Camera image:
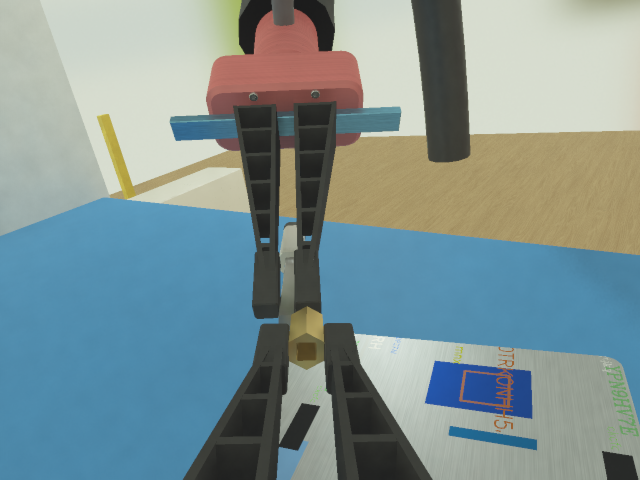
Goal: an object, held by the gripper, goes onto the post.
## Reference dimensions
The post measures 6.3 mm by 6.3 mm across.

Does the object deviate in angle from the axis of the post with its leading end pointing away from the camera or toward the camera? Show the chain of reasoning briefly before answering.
If it were straight, the object would be seen about 26° from end-on
It's seen about 24° from end-on
Its tail end leans 26 - 24 = 2° toward the camera, so its leading end points away from the camera
Final answer: Away
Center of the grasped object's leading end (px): (306, 322)
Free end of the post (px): (286, 322)
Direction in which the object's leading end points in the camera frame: [-0.02, -0.24, 0.97]
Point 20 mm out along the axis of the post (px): (284, 348)
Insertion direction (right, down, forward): [-0.03, -0.28, 0.96]

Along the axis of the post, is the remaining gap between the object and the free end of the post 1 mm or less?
Yes
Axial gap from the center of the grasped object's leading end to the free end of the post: 0.4 mm
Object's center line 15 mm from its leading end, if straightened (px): (307, 341)
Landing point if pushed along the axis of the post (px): (306, 322)
